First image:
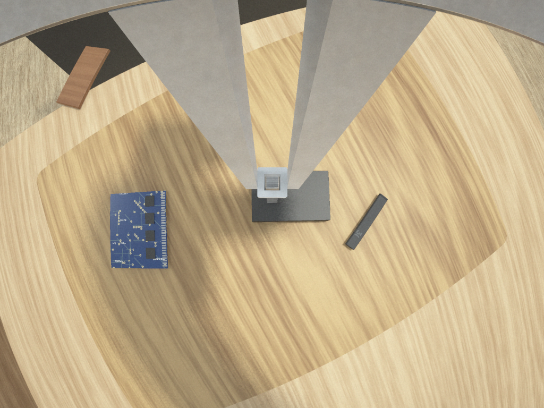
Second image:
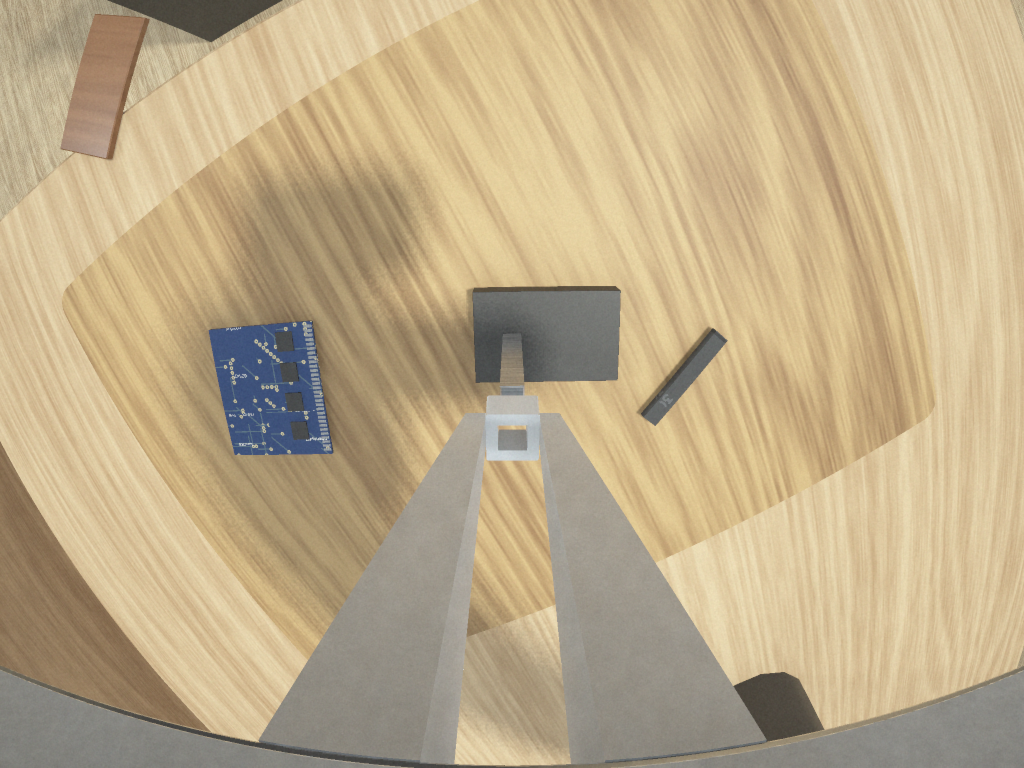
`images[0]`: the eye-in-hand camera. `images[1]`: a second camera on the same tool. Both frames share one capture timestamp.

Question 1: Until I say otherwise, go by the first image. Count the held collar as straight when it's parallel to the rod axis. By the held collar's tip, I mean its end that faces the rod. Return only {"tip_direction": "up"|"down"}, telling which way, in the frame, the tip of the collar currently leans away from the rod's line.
{"tip_direction": "up"}
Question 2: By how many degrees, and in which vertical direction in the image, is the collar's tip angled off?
6° up
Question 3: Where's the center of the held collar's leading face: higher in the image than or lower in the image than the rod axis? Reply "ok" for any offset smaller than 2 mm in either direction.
lower
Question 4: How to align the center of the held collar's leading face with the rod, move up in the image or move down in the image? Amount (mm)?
up, 2.8 mm
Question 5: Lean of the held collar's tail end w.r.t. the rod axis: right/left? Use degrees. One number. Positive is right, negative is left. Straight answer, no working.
0
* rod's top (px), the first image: (272, 181)
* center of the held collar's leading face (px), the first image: (272, 184)
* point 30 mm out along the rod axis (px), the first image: (272, 168)
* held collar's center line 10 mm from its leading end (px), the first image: (272, 182)
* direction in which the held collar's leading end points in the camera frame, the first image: [0.00, 0.02, 1.00]
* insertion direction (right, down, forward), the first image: [0.00, 0.13, 0.99]
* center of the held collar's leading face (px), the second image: (512, 417)
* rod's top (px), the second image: (512, 398)
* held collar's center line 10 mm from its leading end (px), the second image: (512, 435)
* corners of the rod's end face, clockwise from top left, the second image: (501, 388), (522, 387), (523, 407), (501, 408)
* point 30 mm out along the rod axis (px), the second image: (512, 441)
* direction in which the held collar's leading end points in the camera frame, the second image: [0.00, -0.42, 0.91]
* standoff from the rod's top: 8.0 mm
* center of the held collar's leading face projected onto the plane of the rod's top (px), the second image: (512, 407)
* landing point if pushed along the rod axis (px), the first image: (272, 186)
